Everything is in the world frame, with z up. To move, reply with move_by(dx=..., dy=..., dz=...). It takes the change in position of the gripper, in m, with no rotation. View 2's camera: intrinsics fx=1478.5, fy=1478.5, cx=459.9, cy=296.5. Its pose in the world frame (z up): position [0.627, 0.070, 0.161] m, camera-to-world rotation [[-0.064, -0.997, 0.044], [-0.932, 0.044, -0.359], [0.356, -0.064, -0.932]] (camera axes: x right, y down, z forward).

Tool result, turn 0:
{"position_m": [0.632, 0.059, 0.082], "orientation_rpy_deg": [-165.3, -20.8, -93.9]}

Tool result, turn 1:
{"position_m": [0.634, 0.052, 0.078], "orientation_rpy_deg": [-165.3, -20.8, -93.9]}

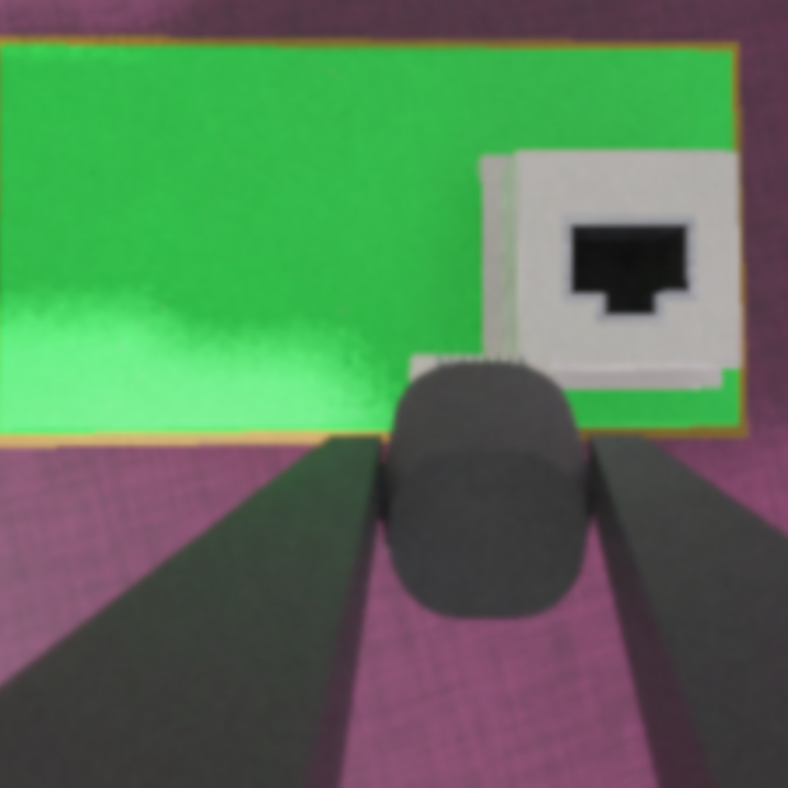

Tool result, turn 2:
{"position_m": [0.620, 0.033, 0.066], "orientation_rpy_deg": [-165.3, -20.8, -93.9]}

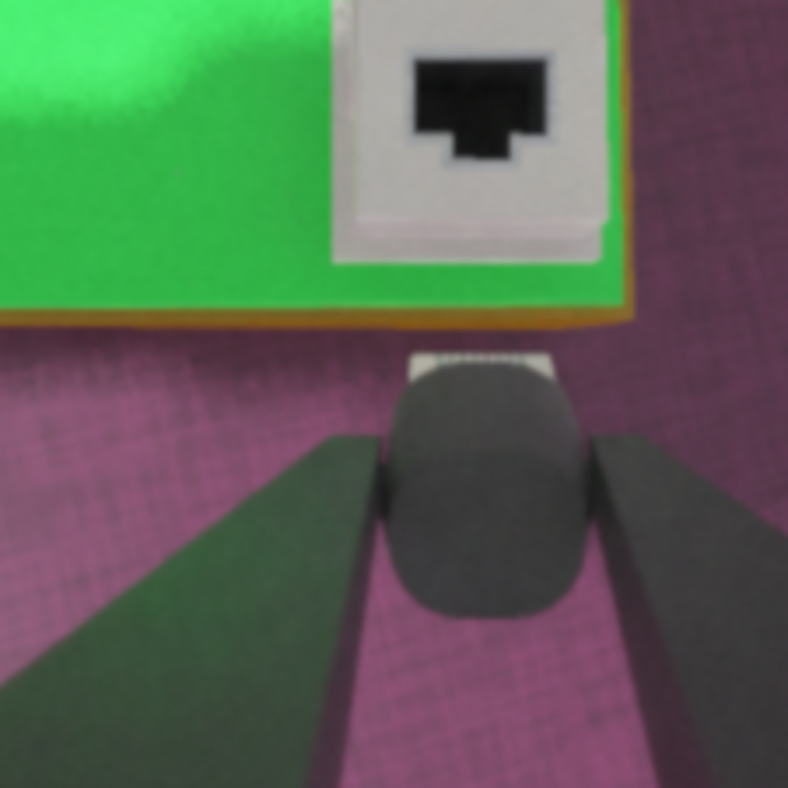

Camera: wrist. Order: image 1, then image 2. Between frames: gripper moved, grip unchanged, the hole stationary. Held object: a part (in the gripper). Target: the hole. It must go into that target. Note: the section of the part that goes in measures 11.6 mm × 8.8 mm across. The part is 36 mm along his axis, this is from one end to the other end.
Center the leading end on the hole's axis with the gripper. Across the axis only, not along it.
move_by(dx=0.026, dy=-0.002, dz=0.000)
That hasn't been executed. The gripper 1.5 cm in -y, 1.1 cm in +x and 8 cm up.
move_by(dx=0.011, dy=-0.015, dz=0.080)
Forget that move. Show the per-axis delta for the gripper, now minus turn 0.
[-0.012, -0.026, -0.016]
